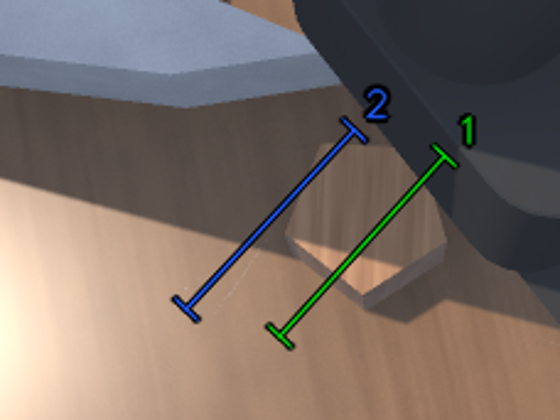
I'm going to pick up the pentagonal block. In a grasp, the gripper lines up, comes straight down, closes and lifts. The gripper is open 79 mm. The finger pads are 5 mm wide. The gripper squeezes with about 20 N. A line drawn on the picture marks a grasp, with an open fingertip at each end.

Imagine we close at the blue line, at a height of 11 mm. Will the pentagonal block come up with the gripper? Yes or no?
No
